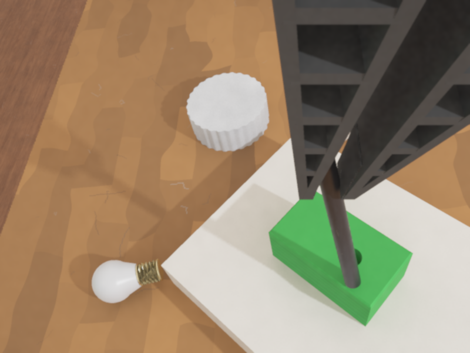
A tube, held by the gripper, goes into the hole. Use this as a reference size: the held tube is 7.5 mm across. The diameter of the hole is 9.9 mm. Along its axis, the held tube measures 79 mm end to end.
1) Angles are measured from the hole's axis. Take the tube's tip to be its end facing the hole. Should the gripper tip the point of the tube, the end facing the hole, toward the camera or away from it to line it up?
Away from it
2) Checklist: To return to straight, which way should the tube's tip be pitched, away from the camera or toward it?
The tip should be pitched 8° away from the camera.
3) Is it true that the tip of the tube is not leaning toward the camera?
No
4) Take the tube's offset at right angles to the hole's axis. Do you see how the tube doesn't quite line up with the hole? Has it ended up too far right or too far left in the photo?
It's ended up too far right.
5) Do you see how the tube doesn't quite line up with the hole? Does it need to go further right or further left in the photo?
It needs to go further left.
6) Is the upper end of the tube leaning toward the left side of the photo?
Yes
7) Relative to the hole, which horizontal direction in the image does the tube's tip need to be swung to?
Left
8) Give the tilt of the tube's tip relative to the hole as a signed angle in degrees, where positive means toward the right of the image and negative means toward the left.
+12°
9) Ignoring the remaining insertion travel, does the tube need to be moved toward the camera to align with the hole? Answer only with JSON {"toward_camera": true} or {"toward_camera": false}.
{"toward_camera": false}
